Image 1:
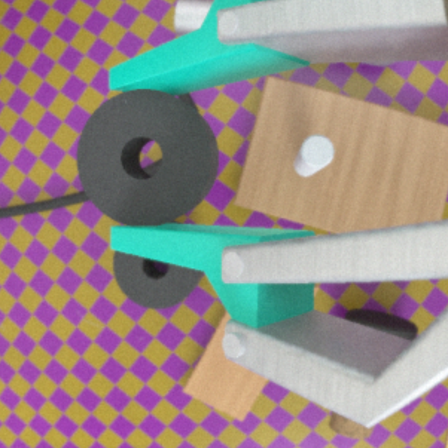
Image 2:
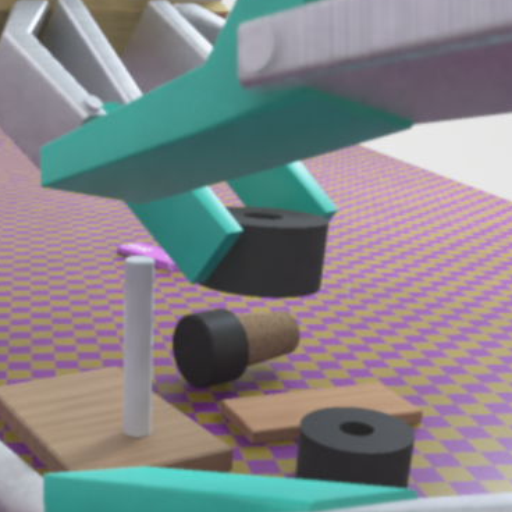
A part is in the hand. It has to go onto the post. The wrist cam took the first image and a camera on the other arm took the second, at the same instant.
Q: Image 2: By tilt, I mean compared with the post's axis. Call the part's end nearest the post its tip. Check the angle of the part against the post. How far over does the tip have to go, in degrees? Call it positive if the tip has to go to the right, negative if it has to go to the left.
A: +3°
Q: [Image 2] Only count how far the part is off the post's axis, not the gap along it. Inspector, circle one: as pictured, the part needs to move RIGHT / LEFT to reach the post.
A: Left
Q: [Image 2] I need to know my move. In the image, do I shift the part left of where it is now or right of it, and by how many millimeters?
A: Left of it, 33.1 mm
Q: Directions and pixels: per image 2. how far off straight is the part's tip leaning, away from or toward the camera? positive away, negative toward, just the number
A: -3°
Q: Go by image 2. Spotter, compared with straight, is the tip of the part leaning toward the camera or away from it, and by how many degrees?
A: Toward the camera, 3°
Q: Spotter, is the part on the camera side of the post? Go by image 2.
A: Yes
